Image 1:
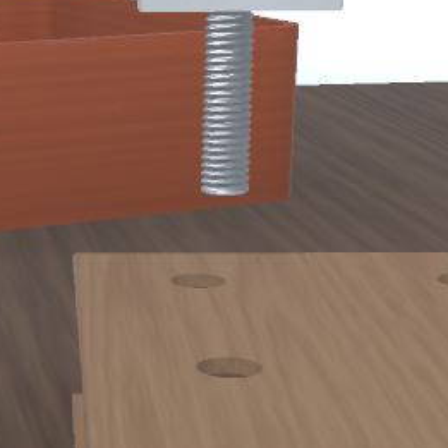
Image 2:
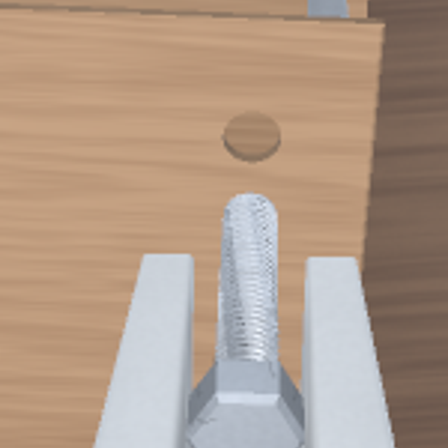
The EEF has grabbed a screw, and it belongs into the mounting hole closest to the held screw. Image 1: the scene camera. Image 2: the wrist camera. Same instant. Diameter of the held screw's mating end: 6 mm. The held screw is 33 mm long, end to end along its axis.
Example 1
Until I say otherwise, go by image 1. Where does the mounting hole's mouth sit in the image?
(198, 280)
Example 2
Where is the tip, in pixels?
(224, 191)
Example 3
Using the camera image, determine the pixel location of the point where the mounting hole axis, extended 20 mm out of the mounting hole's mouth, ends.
(203, 119)
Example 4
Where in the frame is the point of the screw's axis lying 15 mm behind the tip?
(228, 66)
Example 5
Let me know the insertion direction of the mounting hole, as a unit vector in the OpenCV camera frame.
[0.01, 0.95, 0.32]
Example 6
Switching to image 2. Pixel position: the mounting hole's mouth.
(252, 137)
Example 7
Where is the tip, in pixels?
(250, 214)
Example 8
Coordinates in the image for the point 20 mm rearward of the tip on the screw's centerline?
(247, 338)
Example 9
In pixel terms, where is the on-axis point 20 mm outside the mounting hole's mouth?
(249, 242)
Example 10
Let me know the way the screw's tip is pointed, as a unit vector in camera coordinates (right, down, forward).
[-0.02, -0.37, 0.93]
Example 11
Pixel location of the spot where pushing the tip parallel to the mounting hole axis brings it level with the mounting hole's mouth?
(251, 157)
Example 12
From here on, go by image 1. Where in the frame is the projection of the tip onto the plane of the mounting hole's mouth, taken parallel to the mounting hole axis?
(221, 280)
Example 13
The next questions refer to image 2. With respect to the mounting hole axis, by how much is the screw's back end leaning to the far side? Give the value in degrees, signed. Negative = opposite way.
0
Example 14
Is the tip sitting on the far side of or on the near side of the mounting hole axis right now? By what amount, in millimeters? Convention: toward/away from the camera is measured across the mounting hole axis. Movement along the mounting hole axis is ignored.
Far side, 2.8 mm
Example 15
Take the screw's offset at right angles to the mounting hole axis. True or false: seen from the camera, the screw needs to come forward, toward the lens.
True
